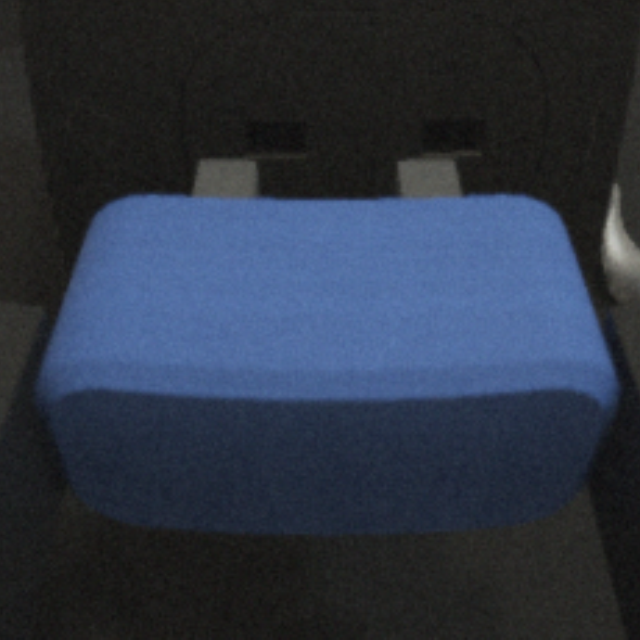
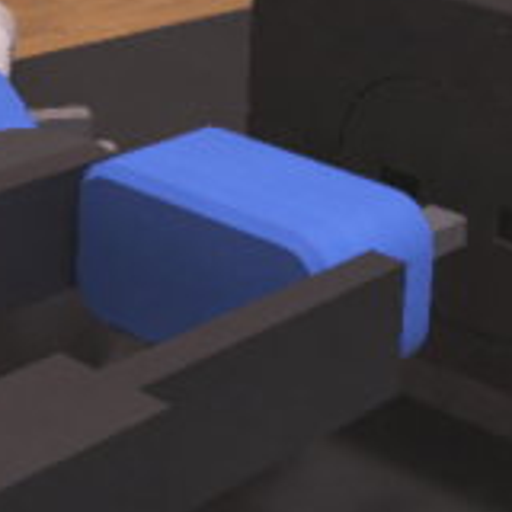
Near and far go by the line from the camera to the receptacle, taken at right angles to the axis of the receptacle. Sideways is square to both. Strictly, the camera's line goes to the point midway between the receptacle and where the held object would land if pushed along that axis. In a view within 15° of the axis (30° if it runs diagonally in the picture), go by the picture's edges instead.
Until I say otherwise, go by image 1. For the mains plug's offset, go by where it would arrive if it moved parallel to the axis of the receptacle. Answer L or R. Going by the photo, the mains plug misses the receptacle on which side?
L
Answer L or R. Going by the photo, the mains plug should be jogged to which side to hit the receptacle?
R
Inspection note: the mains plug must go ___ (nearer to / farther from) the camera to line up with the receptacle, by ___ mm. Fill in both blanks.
Farther from, 2.8 mm
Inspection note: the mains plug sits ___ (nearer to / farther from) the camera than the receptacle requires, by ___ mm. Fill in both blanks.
Nearer to, 2.8 mm
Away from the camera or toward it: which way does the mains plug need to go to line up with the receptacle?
away
